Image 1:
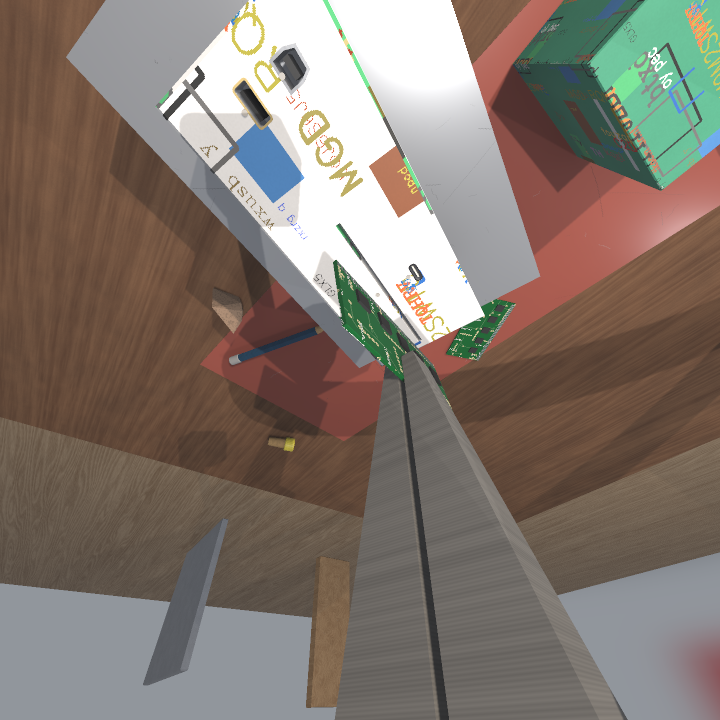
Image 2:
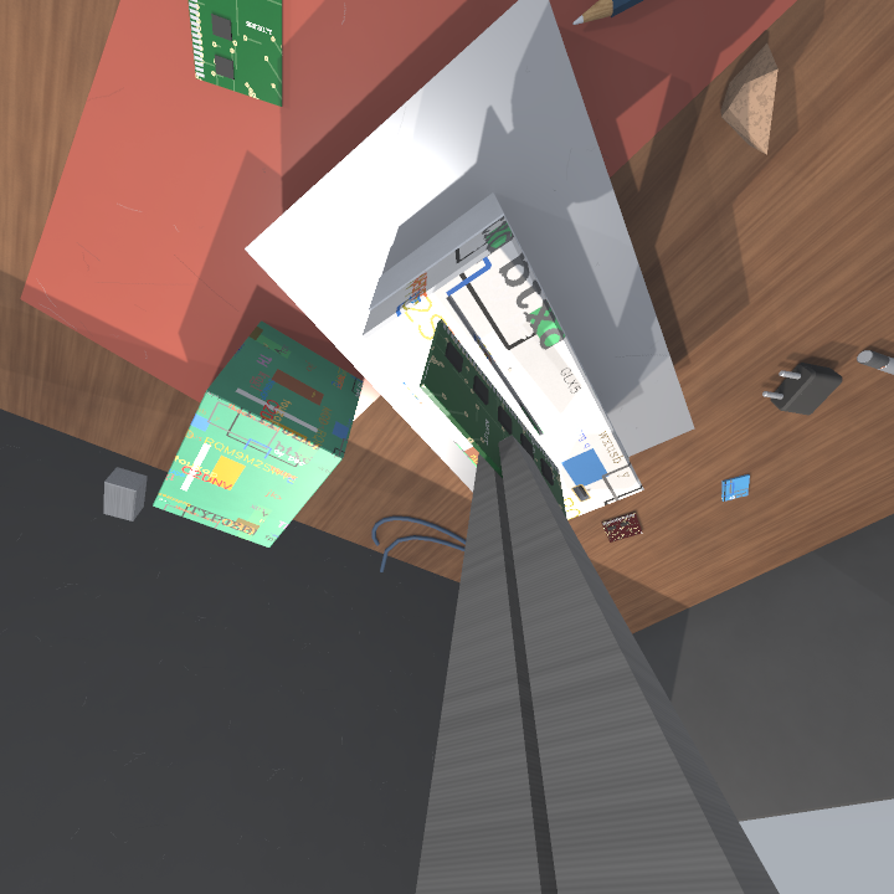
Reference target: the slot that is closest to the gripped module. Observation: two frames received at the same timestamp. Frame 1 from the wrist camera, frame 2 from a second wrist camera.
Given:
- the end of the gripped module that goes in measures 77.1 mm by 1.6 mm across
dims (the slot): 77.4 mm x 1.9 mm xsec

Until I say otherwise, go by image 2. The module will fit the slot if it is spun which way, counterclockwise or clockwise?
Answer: clockwise
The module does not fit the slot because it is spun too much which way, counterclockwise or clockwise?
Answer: counterclockwise
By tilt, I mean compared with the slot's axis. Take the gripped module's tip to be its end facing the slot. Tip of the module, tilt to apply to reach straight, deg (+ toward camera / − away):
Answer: 3°
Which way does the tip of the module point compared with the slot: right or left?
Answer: Right
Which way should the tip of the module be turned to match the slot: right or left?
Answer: Left
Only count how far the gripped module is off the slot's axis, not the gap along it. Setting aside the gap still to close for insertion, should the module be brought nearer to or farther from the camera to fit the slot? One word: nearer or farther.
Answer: farther
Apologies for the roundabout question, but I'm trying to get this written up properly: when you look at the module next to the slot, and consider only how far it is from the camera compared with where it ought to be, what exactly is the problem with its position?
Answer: It's too close to the camera
